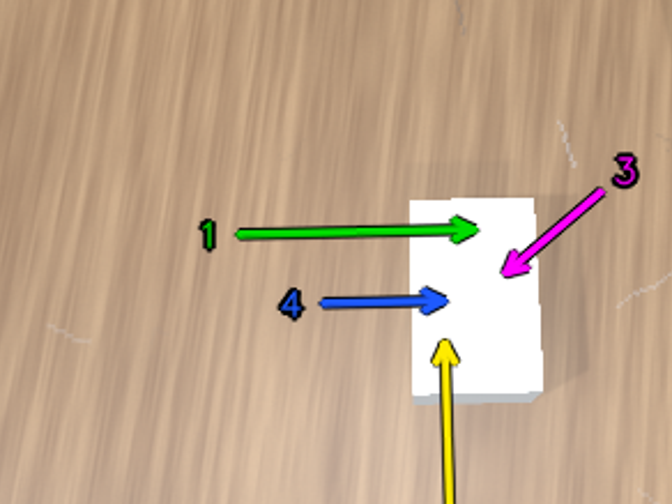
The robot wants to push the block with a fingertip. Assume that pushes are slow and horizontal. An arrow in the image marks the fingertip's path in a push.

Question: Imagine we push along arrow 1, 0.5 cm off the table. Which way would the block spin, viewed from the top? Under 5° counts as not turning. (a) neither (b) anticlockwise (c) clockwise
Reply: c

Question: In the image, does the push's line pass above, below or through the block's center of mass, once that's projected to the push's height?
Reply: Above it

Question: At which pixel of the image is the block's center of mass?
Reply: (471, 304)

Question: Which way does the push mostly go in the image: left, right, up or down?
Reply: right

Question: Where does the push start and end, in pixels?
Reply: From (239, 234) to (473, 229)
